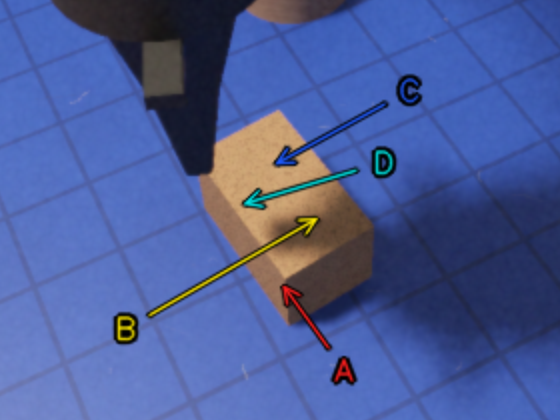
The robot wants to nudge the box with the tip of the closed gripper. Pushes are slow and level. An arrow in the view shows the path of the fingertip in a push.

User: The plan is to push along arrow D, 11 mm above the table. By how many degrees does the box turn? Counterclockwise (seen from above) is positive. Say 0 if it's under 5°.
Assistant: 46

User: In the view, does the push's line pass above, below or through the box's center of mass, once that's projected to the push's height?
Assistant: Above it

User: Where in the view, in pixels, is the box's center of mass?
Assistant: (283, 216)
